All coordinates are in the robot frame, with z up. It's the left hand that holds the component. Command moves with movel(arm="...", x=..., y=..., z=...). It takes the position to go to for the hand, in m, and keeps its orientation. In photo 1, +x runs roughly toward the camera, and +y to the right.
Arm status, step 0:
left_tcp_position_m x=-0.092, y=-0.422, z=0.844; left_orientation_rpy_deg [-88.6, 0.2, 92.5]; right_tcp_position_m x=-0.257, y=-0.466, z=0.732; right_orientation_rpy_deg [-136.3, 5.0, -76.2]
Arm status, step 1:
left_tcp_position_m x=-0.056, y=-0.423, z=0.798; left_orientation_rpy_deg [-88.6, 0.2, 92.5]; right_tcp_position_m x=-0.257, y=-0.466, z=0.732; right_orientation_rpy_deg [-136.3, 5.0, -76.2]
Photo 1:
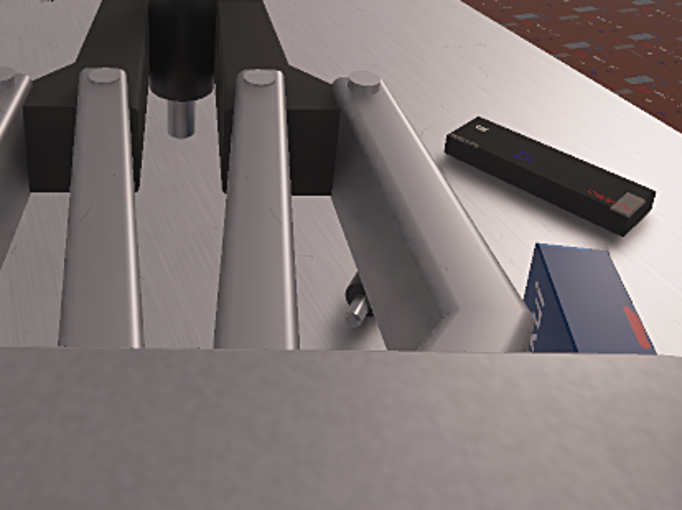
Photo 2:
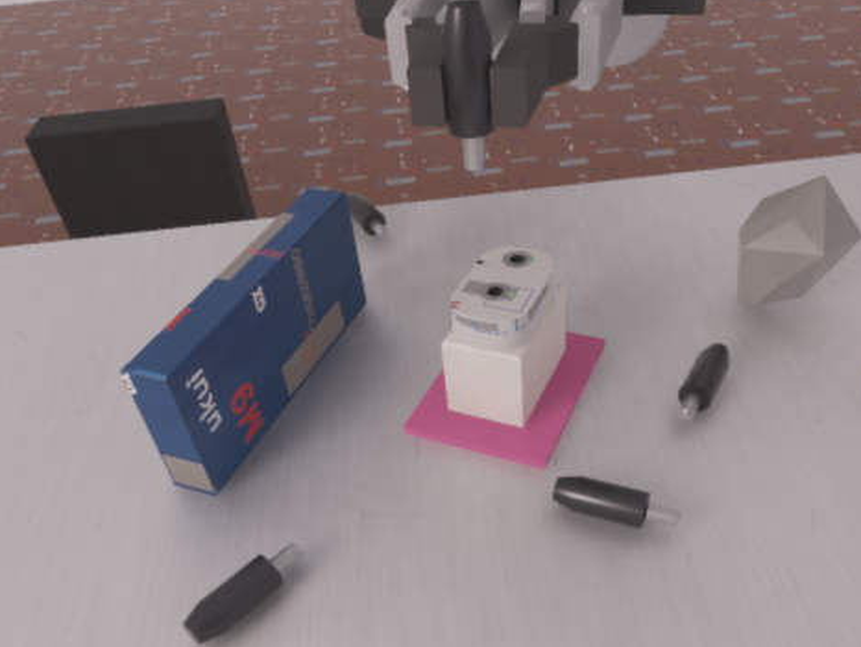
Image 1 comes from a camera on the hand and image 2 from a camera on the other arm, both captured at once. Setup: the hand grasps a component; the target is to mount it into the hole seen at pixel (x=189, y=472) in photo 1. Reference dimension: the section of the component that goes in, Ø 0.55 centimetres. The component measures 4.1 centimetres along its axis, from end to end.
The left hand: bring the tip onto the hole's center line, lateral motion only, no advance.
movel(arm="left", x=-0.028, y=-0.420, z=0.798)

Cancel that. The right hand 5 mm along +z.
movel(arm="right", x=-0.257, y=-0.466, z=0.737)

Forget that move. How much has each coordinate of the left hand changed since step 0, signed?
x=0.036, y=-0.001, z=-0.046
